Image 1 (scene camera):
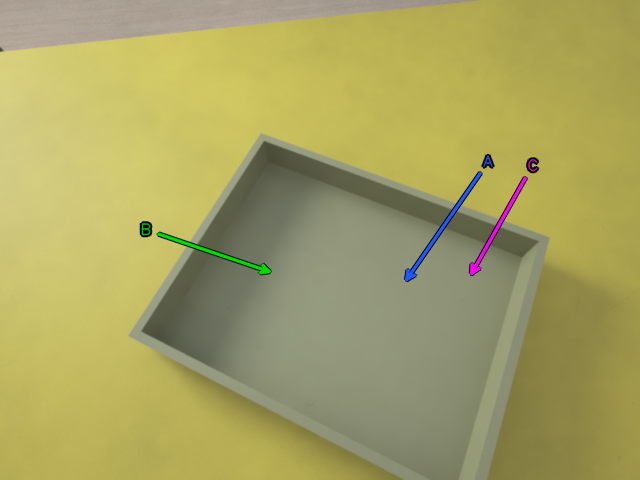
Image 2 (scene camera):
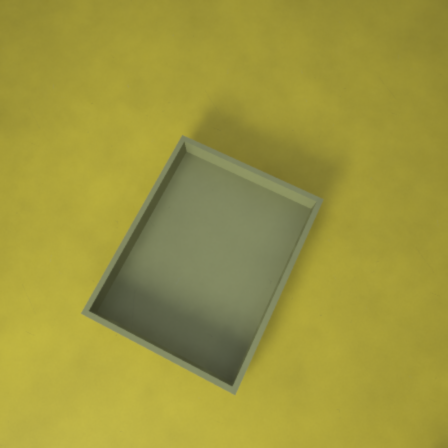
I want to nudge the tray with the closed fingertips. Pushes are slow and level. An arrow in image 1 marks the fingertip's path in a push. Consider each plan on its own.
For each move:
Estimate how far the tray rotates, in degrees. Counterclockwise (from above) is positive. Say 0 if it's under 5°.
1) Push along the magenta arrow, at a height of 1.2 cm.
-15
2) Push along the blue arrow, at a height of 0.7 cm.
-13
